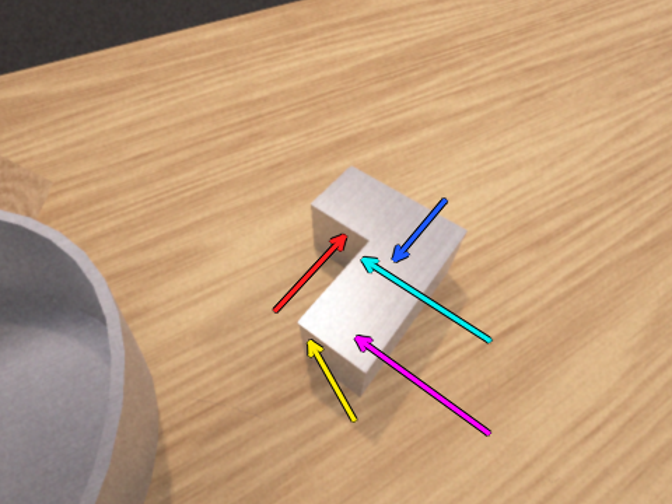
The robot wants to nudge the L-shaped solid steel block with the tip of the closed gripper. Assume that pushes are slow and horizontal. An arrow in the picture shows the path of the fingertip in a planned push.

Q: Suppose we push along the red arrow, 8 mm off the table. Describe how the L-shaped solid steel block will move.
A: It slides, and turns clockwise by about 15° (seen from above).
